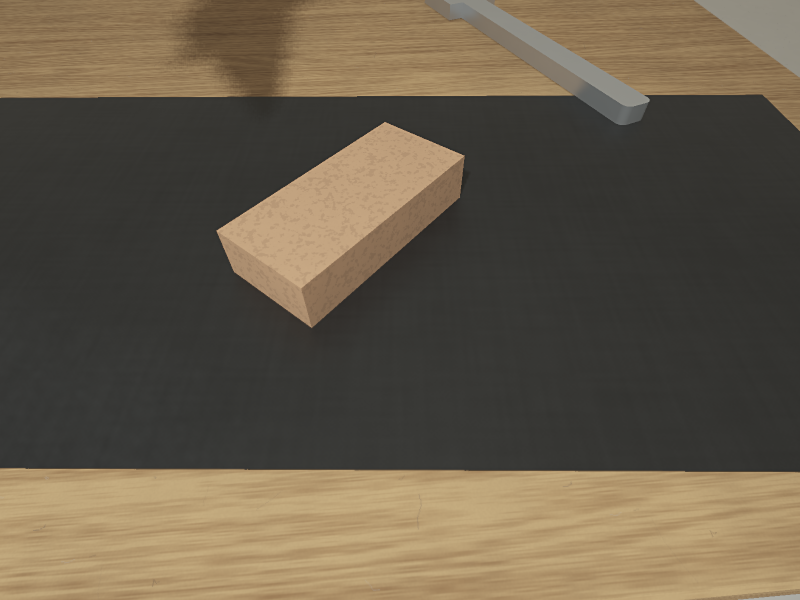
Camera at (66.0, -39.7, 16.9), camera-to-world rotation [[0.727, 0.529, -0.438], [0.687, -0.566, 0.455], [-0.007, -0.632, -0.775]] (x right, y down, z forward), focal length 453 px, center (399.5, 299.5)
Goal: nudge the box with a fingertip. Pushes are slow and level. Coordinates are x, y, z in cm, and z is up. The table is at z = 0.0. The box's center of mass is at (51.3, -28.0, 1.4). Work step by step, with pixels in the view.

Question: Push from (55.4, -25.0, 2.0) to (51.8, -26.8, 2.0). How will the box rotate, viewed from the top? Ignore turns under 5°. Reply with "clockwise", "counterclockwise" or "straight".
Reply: Center of mass: (352, 211)
Path: (451, 209) to (374, 195)
Looking along the push, its line passes 0.9 cm right of the center of mass.
Pushing on the right turns it counterclockwise.
Answer: counterclockwise
